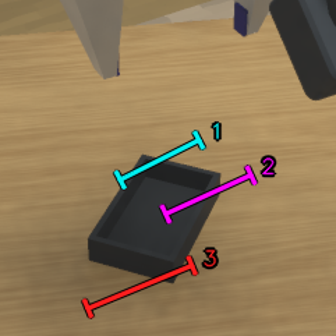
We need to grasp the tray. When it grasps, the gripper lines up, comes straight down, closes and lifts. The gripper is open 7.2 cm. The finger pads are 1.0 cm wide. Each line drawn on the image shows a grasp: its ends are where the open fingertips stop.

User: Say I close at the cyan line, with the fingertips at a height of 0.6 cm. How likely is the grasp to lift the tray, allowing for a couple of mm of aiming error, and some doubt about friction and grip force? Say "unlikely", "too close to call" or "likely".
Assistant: unlikely
